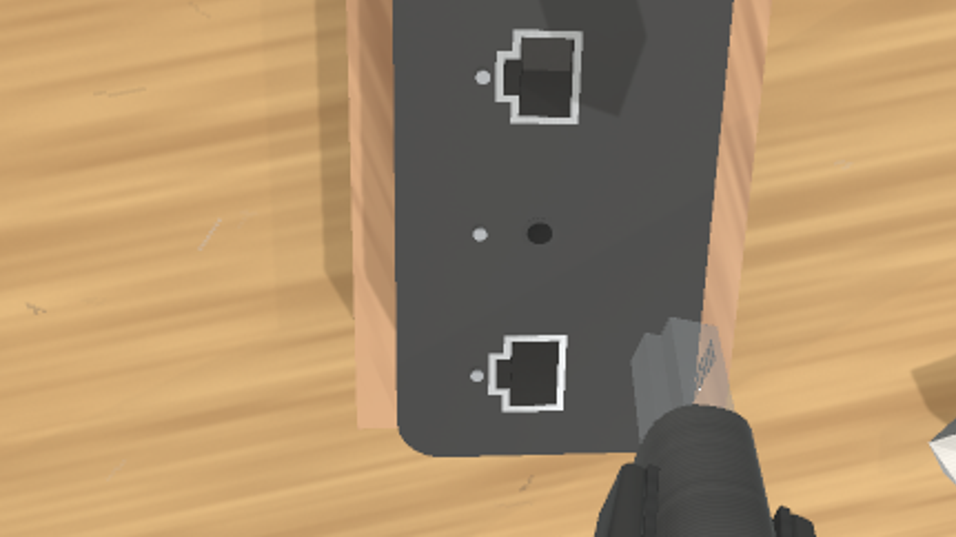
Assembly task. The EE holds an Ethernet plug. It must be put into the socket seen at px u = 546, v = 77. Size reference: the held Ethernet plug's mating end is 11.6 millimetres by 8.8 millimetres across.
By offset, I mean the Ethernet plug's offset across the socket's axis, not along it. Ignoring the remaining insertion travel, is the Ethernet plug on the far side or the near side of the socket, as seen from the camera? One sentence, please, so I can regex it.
It is on the far side.
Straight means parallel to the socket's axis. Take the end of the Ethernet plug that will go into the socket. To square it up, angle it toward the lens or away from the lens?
Away from the lens
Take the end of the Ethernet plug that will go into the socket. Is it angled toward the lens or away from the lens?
Toward the lens
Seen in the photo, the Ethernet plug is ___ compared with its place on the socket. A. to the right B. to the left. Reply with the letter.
A
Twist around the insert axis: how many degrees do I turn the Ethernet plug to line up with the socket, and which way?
17°, counterclockwise
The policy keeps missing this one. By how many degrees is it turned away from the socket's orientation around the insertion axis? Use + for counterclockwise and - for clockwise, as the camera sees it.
-17°
